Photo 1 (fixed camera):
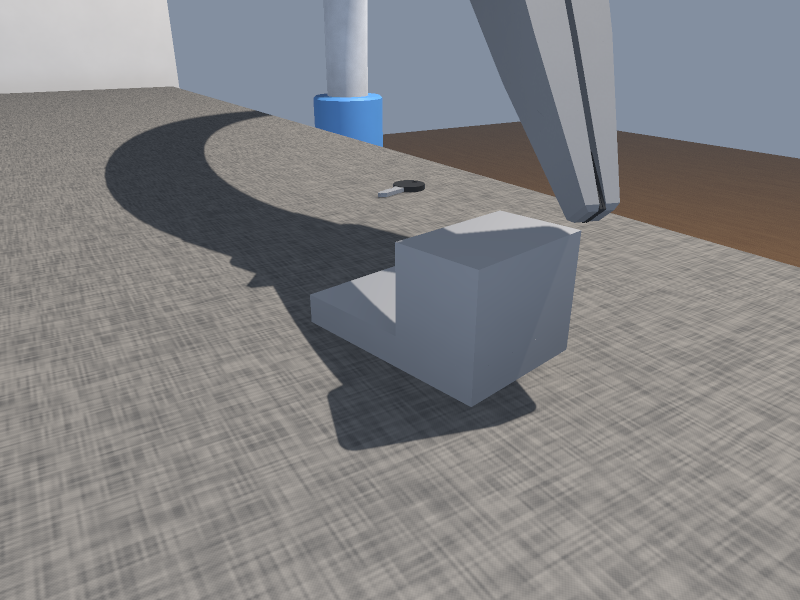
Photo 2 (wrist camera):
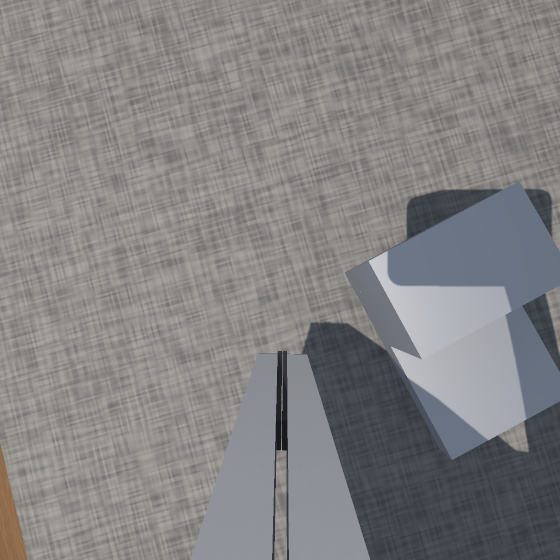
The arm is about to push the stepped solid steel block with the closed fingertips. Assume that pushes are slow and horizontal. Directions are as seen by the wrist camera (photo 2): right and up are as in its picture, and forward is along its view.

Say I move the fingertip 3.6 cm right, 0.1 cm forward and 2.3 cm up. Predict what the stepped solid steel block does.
It slides, and turns clockwise by about 15° (seen from above).

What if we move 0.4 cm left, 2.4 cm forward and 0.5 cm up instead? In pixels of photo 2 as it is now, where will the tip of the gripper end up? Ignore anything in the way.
[269, 335]

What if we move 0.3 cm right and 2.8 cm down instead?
[292, 465]
